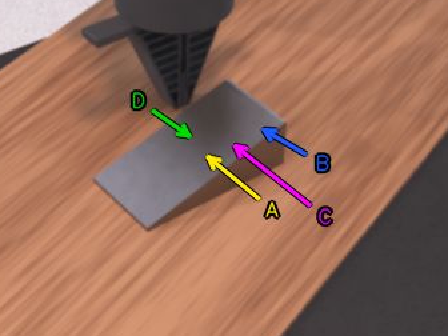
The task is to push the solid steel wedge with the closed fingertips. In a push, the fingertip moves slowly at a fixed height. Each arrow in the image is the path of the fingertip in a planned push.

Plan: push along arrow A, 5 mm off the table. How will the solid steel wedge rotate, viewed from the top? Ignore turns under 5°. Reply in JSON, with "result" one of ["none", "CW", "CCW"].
{"result": "none"}
